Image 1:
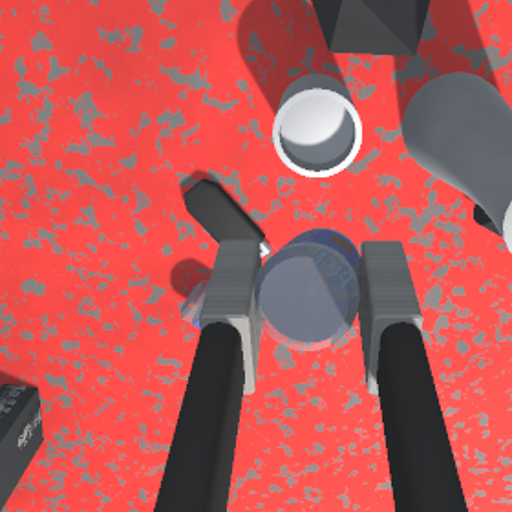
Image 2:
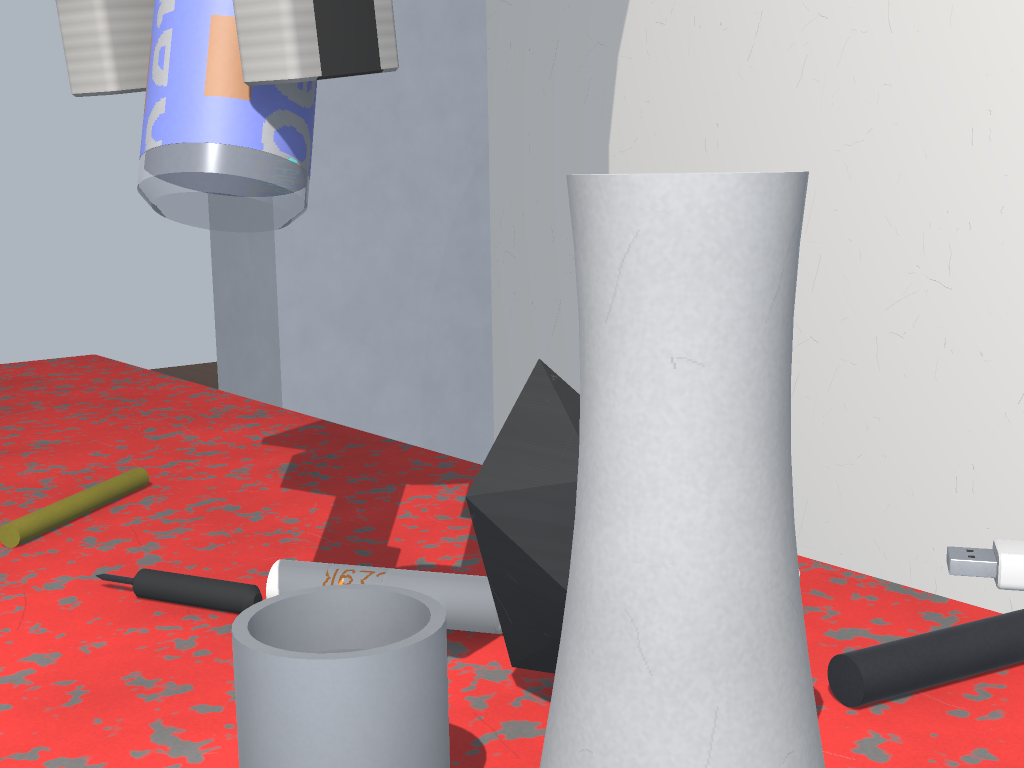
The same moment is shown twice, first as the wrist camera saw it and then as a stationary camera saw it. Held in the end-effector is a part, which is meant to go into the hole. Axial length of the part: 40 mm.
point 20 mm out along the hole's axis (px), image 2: (335, 497)
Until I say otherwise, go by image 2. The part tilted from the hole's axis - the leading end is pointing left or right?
left
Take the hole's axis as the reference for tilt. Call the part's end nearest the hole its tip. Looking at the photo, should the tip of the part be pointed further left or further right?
It should be pointed further right.
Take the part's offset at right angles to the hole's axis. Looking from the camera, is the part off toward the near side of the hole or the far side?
Near side
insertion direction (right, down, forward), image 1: [0.00, -0.42, 0.91]
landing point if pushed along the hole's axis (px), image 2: (246, 665)
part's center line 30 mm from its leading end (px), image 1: (309, 291)
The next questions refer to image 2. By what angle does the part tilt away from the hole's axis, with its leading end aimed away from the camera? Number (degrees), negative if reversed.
-18
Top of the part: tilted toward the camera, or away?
Away
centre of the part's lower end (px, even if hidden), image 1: (322, 267)
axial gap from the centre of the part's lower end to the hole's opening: 65.0 mm
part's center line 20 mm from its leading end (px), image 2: (234, 74)
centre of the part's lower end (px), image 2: (222, 213)
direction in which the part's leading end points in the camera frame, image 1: [0.12, -0.12, 0.98]
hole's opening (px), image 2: (340, 618)
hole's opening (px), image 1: (317, 134)
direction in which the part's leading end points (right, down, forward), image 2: [-0.05, 0.99, -0.16]
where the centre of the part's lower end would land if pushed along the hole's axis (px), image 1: (319, 189)
